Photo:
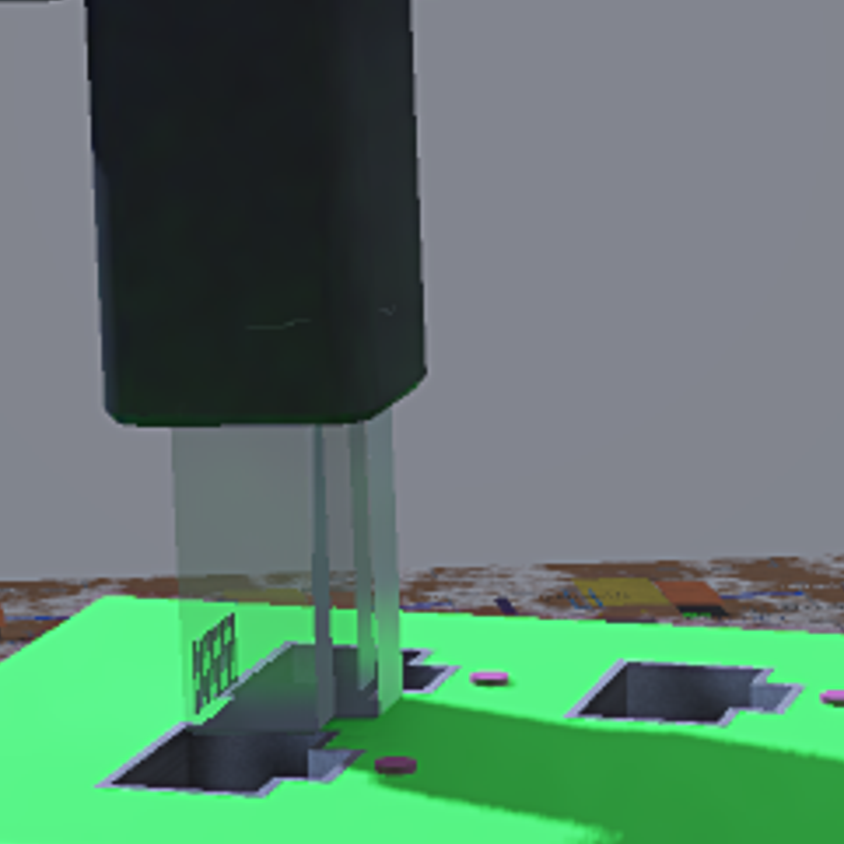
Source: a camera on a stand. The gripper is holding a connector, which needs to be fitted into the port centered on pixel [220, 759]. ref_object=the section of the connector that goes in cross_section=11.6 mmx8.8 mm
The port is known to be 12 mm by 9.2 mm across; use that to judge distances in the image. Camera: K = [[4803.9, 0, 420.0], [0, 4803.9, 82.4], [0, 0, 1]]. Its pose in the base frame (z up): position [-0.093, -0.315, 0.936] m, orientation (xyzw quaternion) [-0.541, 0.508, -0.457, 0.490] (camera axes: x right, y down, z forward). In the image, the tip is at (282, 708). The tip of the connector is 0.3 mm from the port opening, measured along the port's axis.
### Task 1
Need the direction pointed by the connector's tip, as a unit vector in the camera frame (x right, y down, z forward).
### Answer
[0.04, 1.00, 0.09]

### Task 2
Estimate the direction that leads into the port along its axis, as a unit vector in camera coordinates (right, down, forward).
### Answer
[0.00, 0.99, 0.10]

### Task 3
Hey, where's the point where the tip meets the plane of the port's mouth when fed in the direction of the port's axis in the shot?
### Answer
(282, 714)

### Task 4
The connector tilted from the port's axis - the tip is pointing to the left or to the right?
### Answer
Right

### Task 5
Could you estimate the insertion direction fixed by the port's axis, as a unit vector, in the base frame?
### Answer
[0.00, 0.00, -1.00]

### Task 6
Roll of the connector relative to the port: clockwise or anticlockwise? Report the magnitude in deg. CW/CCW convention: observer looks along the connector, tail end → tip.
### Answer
2° anticlockwise

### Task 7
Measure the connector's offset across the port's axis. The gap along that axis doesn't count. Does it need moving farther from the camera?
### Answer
No.

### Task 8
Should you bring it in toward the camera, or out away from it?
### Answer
In toward the camera

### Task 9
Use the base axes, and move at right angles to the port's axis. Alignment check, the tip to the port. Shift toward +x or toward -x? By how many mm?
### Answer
9.1 mm -x

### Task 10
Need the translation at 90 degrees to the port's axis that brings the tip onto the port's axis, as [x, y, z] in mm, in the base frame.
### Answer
[-9.1, 2.1, 0.0]

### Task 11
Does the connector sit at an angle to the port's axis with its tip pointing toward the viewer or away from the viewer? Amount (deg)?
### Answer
1° toward

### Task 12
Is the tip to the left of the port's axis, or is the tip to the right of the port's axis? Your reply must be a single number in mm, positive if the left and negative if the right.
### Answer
-3.0

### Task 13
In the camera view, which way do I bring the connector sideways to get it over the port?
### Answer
To the left

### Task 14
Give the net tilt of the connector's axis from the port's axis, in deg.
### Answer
2
